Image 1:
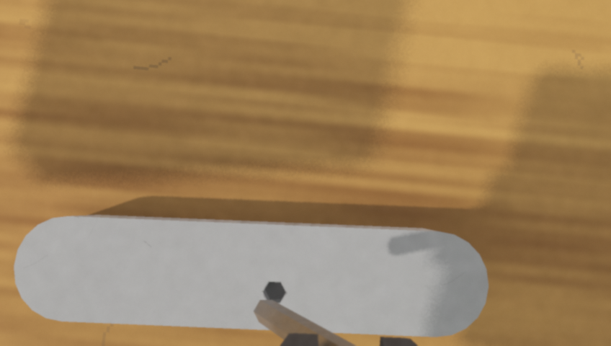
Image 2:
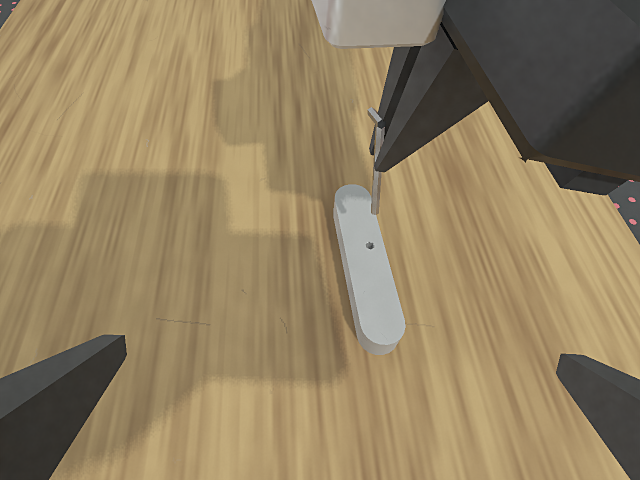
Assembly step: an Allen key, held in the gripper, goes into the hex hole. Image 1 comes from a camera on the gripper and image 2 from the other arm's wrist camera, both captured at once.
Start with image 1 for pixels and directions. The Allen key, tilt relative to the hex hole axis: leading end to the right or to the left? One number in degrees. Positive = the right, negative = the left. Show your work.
Leading end at (265, 310)
10 mm back along its center line: (288, 324)
If it were straight, that would be at (259, 324)
The difference has a component of 28.3 px to the right
At about 7.62 px/mm, that's 28.3 / 7.62 = 3.7 mm
Its tail end leans asin(3.7 / 10) = 22° that way, so its leading end points to the left
=> -22

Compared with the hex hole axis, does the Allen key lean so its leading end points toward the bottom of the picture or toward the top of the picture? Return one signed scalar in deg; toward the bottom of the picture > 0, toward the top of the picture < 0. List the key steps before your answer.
Leading end at (265, 310)
10 mm back along its center line: (288, 324)
If it were straight, that would be at (259, 324)
The difference has a component of 1.4 px toward the bottom of the picture
At about 7.73 px/mm, that's 1.4 / 7.73 = 0.2 mm
Its tail end leans asin(0.2 / 10) = 1° that way, so its leading end points toward the top of the picture
=> -1

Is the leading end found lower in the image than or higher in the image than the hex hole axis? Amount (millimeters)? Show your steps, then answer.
Leading end at (265, 310), hex hole at (274, 292)
Gap along the axis ≈ 27.9 mm
Pushed straight in, it lands at (275, 284)
Its miss has a component of 7.9 px toward the top of the picture
Scale that way ≈ 5.14 px/mm
Offset = 7.9 / 5.14 = 1.5 mm
=> higher, 1.5 mm
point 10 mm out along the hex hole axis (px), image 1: (271, 300)
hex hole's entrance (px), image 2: (370, 245)
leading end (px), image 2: (374, 213)
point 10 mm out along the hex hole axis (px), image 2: (372, 234)
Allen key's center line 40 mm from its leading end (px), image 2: (380, 126)
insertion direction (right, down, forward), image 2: [-0.01, 0.55, 0.84]
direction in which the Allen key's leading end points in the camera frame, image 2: [0.04, 0.82, 0.58]
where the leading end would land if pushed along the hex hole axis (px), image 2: (367, 245)
